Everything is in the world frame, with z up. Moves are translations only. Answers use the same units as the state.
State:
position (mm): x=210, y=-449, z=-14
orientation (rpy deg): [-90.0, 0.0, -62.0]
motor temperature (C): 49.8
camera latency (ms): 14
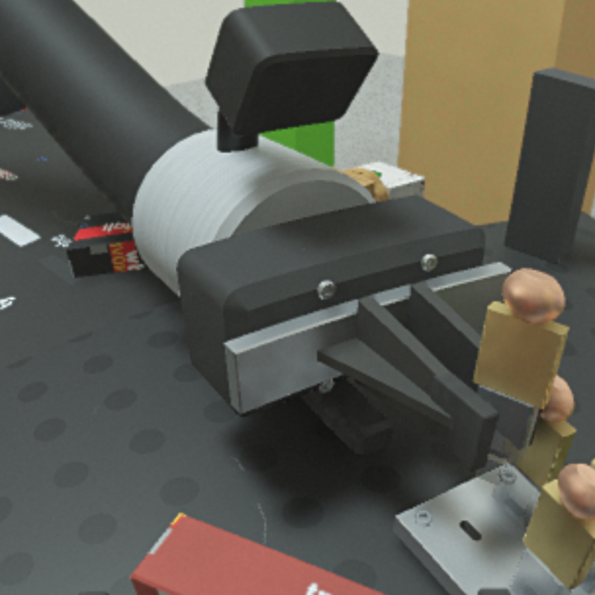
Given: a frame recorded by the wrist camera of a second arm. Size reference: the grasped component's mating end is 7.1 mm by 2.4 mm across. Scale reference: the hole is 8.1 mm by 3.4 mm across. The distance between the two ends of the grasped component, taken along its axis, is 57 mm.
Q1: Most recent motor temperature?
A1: 49.8 C
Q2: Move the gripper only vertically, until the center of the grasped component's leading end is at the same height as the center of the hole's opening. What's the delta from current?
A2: x=0, y=0, z=-20
